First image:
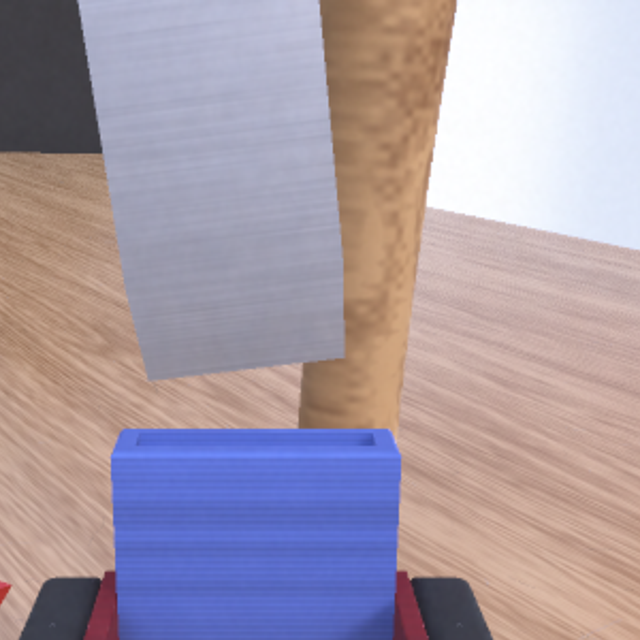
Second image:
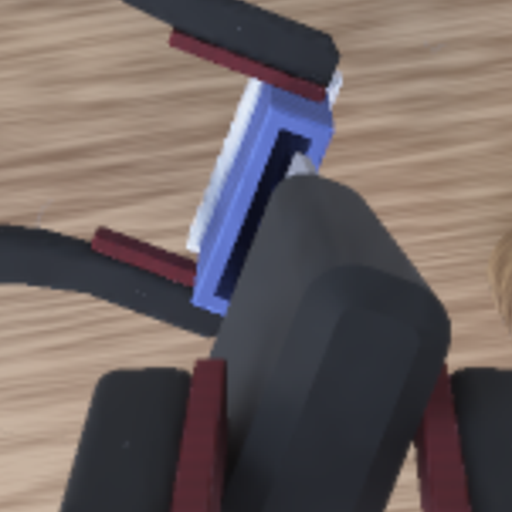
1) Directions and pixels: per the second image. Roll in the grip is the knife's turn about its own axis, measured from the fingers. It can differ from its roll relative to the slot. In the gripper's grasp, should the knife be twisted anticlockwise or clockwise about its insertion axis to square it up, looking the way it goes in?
Anticlockwise

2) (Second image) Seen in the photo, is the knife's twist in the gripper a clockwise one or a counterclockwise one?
It's a clockwise twist.

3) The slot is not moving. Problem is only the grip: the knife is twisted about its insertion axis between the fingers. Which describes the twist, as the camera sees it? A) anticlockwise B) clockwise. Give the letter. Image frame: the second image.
B

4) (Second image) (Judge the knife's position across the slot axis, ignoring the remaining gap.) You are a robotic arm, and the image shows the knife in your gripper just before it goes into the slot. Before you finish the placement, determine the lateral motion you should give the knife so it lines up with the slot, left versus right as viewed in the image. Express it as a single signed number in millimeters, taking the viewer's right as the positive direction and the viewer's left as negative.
-0.8 mm

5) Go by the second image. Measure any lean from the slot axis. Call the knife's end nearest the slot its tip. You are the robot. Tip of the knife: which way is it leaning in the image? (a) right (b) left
b

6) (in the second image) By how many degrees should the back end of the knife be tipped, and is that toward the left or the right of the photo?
2°, toward the left.

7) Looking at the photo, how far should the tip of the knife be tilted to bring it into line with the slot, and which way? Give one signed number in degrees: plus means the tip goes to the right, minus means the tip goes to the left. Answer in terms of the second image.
2°

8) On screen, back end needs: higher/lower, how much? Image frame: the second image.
Lower, 7°

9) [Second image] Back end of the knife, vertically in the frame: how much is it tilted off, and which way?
7°, up

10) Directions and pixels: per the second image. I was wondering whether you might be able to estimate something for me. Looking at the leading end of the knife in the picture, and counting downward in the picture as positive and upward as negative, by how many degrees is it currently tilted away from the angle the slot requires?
+7°
